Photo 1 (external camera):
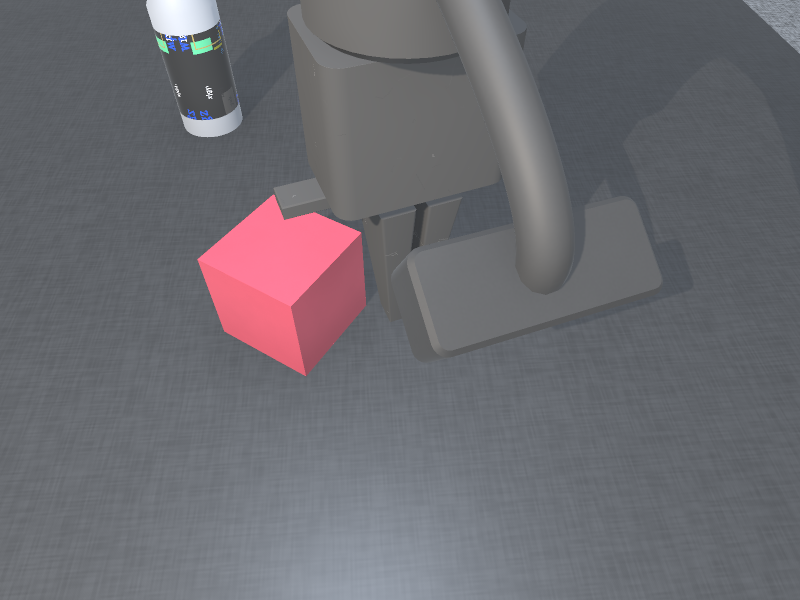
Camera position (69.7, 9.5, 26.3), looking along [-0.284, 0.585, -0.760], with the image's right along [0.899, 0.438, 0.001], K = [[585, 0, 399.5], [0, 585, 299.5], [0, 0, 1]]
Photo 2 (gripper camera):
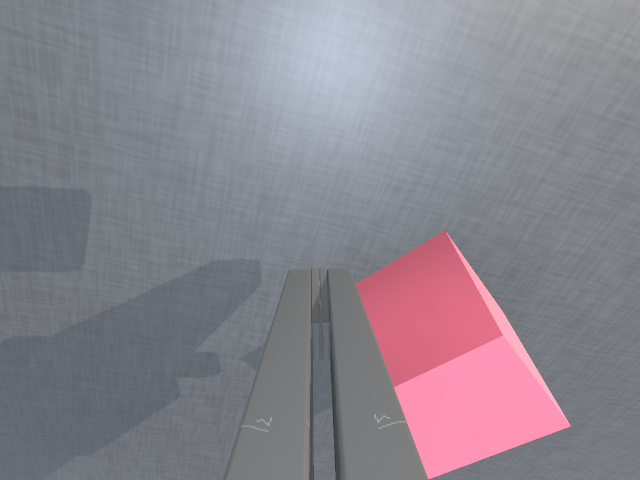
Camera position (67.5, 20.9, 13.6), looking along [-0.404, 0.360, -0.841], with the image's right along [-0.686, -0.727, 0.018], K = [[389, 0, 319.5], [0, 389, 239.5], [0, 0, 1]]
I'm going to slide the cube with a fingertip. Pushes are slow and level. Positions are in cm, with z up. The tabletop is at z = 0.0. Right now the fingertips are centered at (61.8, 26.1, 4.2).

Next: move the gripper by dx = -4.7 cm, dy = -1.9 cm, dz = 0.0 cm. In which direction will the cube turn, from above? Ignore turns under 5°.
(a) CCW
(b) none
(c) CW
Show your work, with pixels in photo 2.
The push goes from (319, 283) to (455, 330).
In photo 2, it goes mostly right.
The center of mass is at (435, 353). Projected to the push's height, it's at (444, 379).
The push's line passes above the center of mass.
Pushing right, above the center of mass, turns it clockwise.
Answer: c

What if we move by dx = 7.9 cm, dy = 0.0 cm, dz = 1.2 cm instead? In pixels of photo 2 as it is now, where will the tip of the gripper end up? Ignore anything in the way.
(54, 103)

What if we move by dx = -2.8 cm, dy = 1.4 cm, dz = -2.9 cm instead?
(340, 295)
